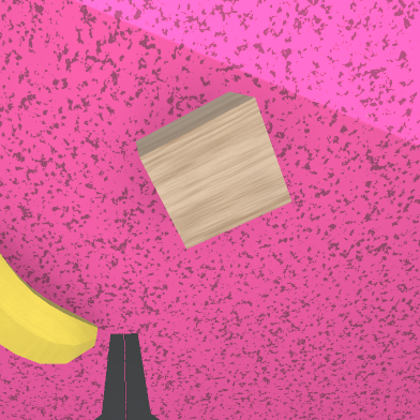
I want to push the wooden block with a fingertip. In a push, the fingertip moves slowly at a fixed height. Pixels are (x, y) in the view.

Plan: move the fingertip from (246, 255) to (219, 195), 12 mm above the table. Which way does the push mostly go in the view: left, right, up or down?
up

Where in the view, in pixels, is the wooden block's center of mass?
(208, 169)

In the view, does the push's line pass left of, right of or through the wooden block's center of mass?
Through it

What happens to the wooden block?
It slides along with almost no turn.
